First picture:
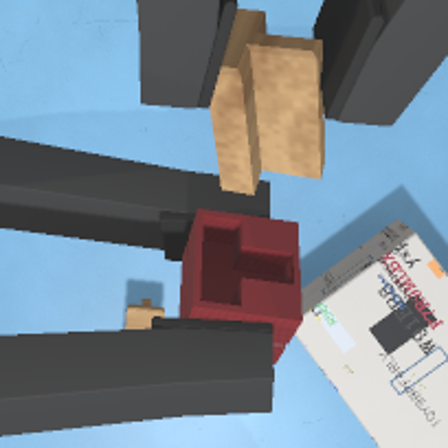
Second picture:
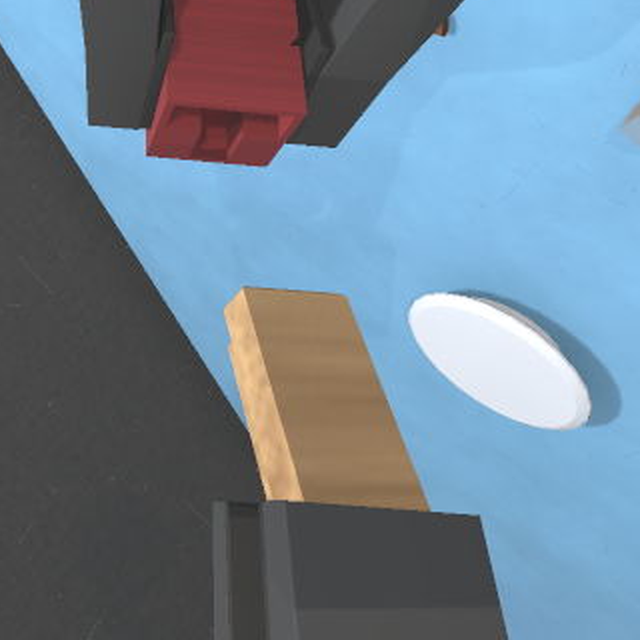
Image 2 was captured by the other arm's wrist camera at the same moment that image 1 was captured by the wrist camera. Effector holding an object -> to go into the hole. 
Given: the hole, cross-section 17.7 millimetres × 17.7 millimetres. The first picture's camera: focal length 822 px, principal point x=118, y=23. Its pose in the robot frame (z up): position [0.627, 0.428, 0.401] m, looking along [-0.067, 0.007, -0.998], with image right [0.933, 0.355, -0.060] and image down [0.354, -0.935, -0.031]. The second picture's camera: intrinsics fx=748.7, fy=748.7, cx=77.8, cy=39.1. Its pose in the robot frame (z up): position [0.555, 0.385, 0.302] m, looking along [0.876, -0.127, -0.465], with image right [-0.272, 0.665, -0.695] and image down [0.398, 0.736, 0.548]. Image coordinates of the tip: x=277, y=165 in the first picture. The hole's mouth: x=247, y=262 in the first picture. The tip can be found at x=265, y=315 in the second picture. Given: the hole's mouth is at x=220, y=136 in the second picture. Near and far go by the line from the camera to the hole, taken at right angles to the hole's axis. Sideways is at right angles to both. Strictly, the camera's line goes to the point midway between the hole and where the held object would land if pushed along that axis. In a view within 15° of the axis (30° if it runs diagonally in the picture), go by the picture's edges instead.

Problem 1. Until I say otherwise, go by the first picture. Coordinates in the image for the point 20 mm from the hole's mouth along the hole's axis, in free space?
x=270, y=210
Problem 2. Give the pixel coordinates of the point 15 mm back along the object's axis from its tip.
x=272, y=102
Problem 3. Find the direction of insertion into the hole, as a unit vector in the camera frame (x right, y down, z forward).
[-0.08, 0.67, 0.74]
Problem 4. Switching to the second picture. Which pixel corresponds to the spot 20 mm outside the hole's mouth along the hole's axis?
x=225, y=267
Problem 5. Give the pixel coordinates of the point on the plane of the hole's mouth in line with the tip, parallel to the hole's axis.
x=254, y=139
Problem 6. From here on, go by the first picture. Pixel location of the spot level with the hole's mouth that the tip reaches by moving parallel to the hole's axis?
x=247, y=237
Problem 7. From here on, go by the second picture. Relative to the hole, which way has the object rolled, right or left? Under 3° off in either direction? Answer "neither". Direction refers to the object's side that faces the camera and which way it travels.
right
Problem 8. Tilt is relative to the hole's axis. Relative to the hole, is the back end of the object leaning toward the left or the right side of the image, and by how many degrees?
Toward the right side, 12 degrees
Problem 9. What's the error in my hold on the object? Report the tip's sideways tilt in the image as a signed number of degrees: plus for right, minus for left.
-12°
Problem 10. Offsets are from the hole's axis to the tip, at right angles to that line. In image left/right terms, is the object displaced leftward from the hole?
No
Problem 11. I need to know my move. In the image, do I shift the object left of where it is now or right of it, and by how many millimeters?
Left of it, 5.1 mm
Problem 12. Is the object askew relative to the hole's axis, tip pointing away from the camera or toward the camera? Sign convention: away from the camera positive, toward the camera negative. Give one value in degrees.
13
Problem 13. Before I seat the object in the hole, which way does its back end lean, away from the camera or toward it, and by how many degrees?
Toward the camera, by 13 degrees.
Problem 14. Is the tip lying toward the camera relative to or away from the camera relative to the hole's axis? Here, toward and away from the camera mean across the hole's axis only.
away
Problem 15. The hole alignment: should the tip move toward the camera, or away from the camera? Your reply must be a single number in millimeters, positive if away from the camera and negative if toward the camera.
-1.3
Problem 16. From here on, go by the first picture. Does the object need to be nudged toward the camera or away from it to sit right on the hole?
Toward it
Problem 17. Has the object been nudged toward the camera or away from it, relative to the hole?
Away from it
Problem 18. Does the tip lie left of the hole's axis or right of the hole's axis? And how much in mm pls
left, 1.9 mm
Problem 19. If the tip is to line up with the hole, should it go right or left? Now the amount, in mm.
right, 1.9 mm
